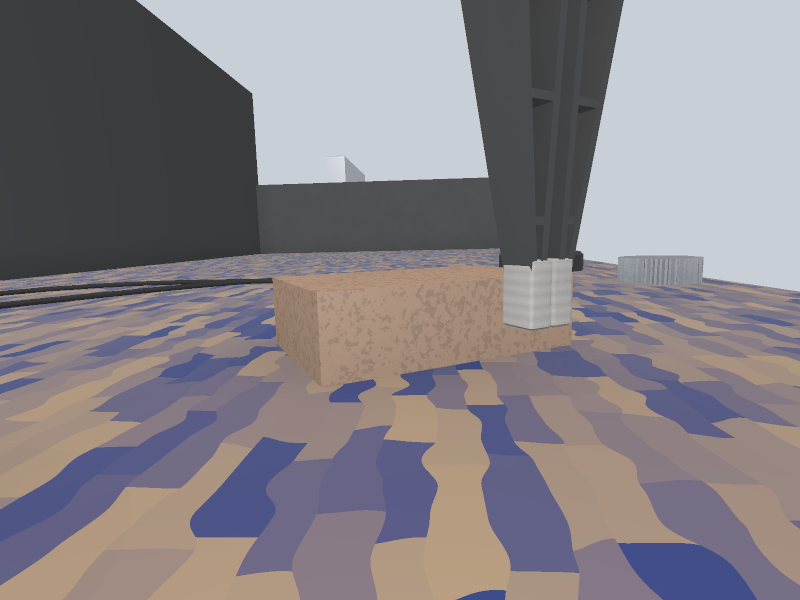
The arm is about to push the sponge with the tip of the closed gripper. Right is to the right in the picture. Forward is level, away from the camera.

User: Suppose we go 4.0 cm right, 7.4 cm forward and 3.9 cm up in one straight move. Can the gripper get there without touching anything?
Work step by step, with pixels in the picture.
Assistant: Path of the gripper's tip: (536, 324) to (581, 192)
Height above the table: 1.7 cm to 5.6 cm
Nothing is in the way.
Answer: Yes.
